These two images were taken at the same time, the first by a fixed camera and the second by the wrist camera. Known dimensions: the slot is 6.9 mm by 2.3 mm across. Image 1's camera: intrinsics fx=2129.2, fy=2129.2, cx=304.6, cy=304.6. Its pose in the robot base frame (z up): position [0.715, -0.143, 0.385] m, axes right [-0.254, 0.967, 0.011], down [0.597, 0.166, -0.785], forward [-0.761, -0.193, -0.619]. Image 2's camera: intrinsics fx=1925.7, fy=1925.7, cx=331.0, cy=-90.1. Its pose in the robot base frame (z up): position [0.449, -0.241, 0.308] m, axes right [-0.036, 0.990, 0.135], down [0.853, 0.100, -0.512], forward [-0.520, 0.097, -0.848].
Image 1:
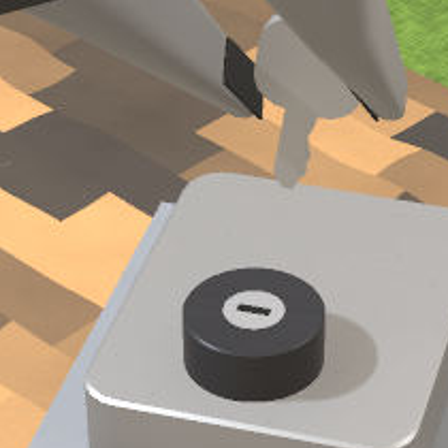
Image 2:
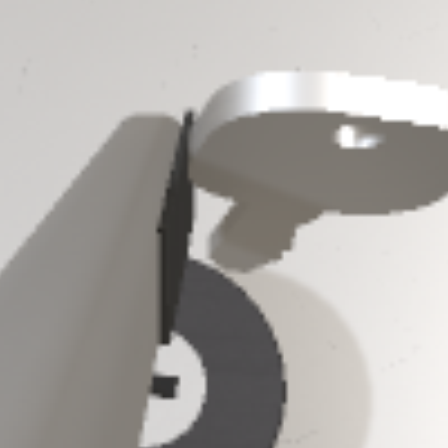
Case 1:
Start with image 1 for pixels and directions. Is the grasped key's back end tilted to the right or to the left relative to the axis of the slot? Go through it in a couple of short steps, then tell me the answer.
Tip at [288, 185]
30 mm back along its center line: [312, 62]
If it were straight, that would be at [289, 52]
The difference has a component of 23.2 px to the right
At about 5.41 px/mm, that's 23.2 / 5.41 = 4.3 mm
Its back end leans asin(4.3 / 30) = 8° that way, so its tip points to the left
Answer: right

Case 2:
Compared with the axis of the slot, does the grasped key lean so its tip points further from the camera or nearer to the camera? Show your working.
If it were straight, the grasped key would be seen about 55° from end-on
It's seen about 50° from end-on
Its back end leans 55 - 50 = 5° nearer to the camera, so its tip points further from the camera
Answer: further

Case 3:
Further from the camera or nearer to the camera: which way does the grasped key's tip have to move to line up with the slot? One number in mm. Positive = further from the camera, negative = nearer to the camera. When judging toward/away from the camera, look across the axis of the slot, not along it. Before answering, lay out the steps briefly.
Image 1: tip at [288, 185], slot at [253, 309]
Image 2: tip at [236, 260], slot at [143, 385]
Let g be the gap along the axis, d the offset away from image 1's camera, and s the offset to the right in image 1
s ≈ 6.8 mm
In image 1 it looks 24.1 mm out along the axis: 0.78 g + 0.62 d - 0.01 s = 24.1
In image 2 it looks 11.7 mm out along the axis: 0.3 g + 0.9 d + 0.33 s = 11.7
Solving: g = 30.8 mm, d = 0.2 mm
Answer: -0.2

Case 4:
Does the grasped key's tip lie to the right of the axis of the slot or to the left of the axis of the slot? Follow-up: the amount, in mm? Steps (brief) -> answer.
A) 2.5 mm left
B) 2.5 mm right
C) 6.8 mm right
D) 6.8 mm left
Tip at [288, 185], slot at [253, 309]
Gap along the axis ≈ 30.5 mm
Pushed straight in, it lands at [287, 308]
Its miss has a component of 33.4 px to the right
Scale that way ≈ 4.93 px/mm
Offset = 33.4 / 4.93 = 6.8 mm
Answer: C
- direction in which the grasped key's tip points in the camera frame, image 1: [-0.16, 0.72, 0.68]
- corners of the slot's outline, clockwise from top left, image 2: [110, 371], [178, 376], [176, 399], [107, 393]
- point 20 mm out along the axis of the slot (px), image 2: [154, 319]
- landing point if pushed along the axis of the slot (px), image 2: [208, 368]

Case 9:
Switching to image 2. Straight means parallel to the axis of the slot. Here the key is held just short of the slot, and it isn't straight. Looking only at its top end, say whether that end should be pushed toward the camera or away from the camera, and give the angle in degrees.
Away from the camera, 2°

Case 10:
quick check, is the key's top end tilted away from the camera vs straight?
no
